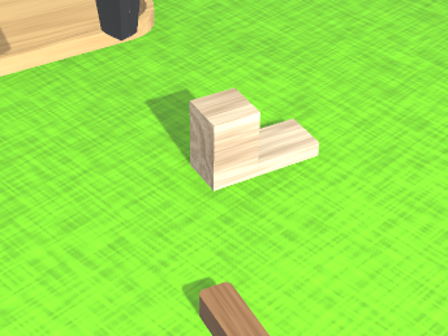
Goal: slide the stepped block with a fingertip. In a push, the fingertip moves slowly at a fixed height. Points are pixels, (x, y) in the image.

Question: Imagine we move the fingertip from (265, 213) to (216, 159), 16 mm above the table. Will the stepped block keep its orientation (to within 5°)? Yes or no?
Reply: No
